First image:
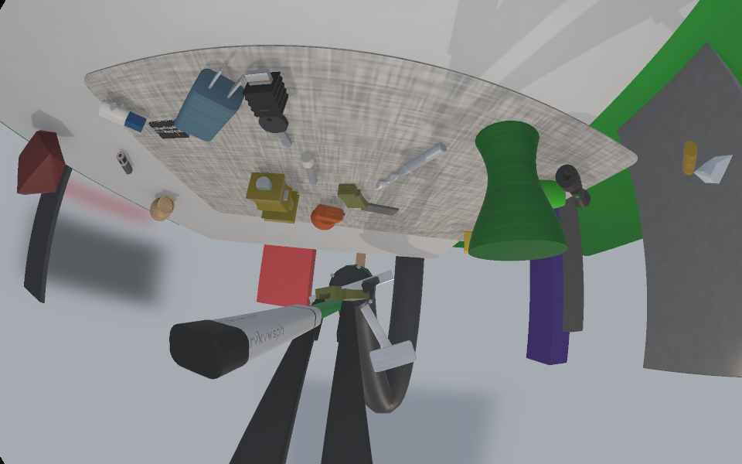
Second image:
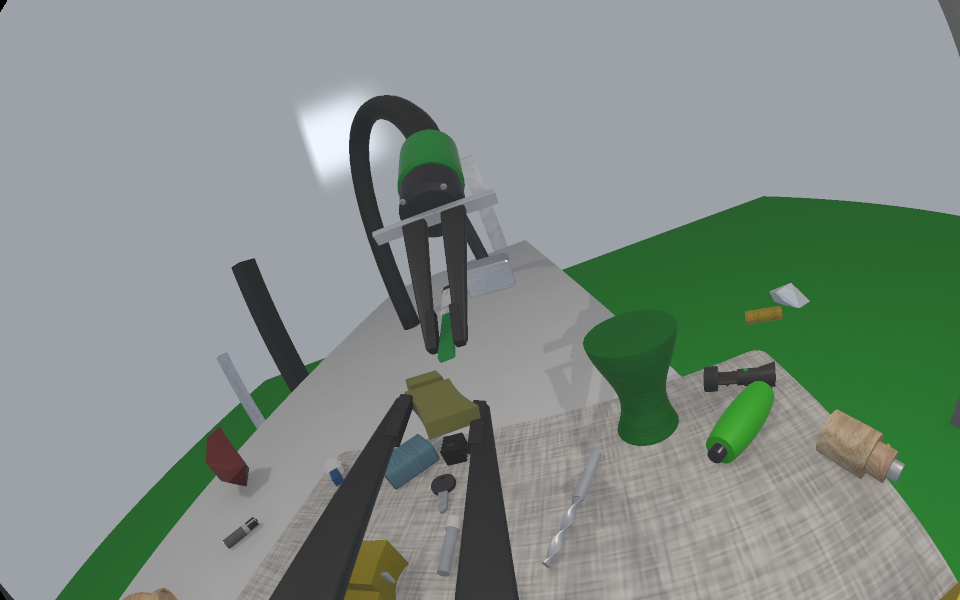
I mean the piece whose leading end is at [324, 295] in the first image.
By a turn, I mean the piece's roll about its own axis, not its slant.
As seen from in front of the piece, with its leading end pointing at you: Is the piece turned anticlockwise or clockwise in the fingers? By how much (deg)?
12.6 degrees clockwise
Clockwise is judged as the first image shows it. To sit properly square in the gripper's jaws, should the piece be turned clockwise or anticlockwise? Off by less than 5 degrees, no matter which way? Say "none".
anticlockwise
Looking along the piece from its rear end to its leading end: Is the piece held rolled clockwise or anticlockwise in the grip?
anticlockwise
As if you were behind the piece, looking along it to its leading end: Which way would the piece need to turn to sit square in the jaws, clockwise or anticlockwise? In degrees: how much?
12.6 degrees clockwise
